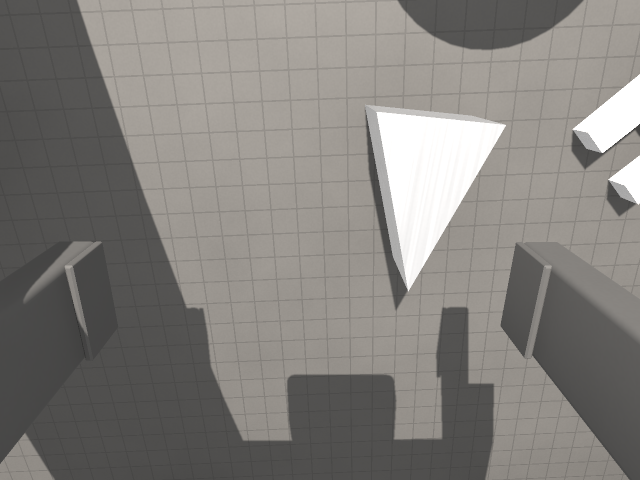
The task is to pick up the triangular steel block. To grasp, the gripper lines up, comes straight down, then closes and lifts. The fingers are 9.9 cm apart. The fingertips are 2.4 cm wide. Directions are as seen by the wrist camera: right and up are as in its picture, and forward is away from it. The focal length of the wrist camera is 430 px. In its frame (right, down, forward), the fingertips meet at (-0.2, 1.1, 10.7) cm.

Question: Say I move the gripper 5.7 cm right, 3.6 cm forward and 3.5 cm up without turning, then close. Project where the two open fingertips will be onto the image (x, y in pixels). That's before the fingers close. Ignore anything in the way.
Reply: (335, 168) and (629, 169)

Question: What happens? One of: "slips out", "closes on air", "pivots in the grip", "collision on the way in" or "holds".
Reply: holds

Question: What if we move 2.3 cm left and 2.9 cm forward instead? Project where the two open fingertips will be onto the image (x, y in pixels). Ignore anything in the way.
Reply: (81, 275) and (394, 275)
